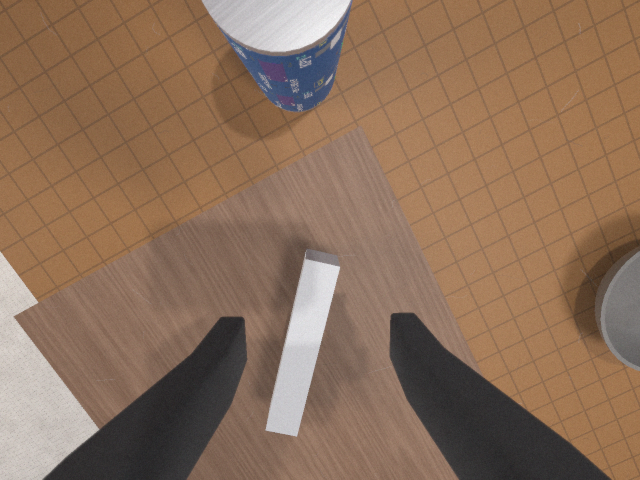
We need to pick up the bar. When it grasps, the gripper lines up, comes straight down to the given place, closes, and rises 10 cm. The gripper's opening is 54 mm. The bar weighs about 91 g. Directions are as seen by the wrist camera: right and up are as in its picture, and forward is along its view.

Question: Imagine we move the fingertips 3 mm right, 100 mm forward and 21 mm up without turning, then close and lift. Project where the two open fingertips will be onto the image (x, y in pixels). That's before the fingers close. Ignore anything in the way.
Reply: (282, 264) and (364, 262)

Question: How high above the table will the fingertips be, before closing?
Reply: 36 mm

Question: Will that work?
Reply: No

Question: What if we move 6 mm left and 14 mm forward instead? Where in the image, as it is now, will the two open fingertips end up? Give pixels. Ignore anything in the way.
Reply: (239, 330) and (369, 327)

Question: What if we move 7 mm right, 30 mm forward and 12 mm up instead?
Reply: (274, 296) and (392, 293)

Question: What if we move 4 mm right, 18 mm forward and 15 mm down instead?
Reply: (263, 362) and (390, 359)

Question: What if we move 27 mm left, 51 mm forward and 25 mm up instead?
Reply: (215, 264) and (319, 261)

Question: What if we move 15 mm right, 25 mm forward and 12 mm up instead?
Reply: (290, 297) and (411, 294)

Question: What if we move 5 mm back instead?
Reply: (243, 343) and (392, 340)

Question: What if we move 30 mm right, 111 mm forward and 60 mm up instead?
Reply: (322, 206) and (401, 205)

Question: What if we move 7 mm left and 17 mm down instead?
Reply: (227, 385) and (371, 382)
